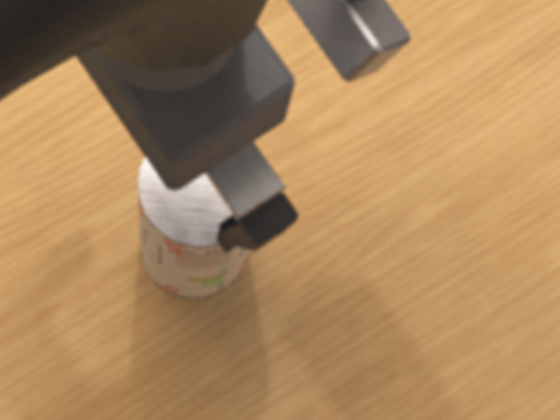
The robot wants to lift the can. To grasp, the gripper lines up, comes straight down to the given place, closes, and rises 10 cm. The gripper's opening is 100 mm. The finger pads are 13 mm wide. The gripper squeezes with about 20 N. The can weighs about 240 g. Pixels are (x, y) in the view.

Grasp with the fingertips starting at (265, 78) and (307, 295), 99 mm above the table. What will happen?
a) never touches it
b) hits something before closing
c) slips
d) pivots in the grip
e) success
a
